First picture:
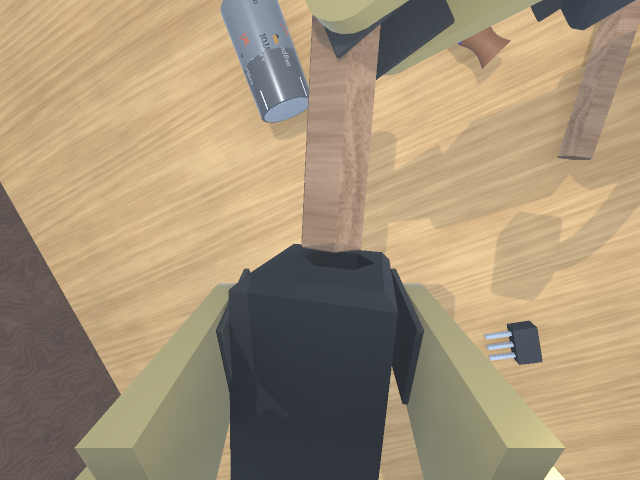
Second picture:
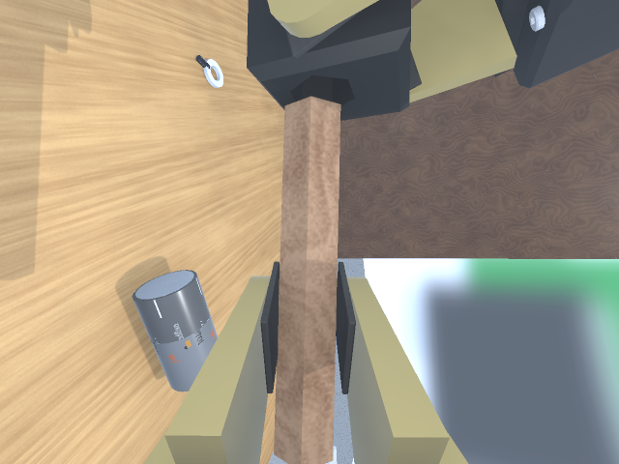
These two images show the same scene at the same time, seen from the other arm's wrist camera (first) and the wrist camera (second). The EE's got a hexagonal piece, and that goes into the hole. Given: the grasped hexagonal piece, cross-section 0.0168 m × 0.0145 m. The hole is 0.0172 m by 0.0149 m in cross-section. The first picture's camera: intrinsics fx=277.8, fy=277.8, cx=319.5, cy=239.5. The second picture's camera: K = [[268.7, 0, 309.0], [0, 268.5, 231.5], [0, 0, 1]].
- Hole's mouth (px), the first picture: (338,259)
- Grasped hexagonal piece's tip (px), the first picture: (329,245)
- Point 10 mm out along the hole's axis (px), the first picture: (341,218)
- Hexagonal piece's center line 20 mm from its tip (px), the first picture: (335,166)
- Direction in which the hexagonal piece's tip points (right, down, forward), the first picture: [-0.06, 0.98, 0.18]
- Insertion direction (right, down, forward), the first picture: [-0.05, 0.98, 0.19]
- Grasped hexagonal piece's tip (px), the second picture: (313,112)
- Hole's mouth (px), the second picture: (323,95)
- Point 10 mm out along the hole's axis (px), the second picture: (323,133)
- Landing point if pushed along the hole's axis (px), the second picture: (314,103)
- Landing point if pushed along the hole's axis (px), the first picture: (329,254)
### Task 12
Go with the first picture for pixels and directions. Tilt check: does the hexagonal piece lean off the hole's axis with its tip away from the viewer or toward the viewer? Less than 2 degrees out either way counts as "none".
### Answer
none
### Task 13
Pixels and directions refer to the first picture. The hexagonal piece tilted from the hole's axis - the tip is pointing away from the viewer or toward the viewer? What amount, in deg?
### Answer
Toward, 1 degree
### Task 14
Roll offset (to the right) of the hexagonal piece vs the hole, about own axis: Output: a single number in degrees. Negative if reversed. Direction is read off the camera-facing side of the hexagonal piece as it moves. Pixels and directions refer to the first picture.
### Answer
-14
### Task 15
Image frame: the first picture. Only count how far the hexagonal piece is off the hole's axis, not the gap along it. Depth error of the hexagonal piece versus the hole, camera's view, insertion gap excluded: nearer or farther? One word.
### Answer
farther
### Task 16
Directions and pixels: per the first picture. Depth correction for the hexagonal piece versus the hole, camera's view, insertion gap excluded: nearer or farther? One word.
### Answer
nearer
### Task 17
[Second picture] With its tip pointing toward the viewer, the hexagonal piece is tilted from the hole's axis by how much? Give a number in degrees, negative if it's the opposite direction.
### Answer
0
